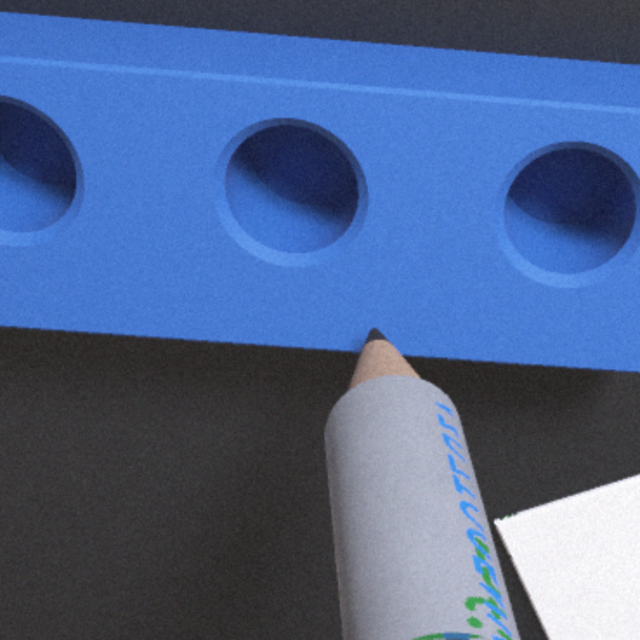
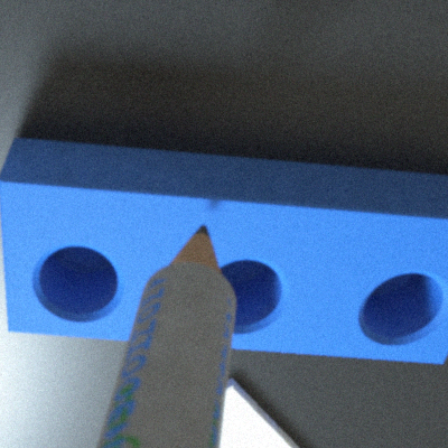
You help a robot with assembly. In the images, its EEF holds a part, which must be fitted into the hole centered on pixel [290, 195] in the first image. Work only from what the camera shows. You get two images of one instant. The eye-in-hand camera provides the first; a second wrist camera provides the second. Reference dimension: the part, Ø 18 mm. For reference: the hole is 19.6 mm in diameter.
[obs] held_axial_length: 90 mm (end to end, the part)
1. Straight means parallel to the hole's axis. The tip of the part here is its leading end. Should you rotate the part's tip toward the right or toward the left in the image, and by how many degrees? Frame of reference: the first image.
Toward the right, 8°

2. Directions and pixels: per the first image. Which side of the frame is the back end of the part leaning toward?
Right

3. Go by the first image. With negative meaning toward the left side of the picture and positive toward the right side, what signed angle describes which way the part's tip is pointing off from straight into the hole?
-8°

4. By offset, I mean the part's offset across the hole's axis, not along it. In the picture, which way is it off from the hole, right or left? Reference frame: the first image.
right

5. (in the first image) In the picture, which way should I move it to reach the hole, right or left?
left

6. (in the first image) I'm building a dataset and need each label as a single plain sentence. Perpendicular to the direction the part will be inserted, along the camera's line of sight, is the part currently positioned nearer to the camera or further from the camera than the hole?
It is positioned further from the camera.

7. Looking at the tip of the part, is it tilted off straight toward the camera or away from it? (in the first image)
Away

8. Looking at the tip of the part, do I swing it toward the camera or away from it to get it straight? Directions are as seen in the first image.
Toward

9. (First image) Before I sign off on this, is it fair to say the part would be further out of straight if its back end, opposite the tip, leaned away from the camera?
No
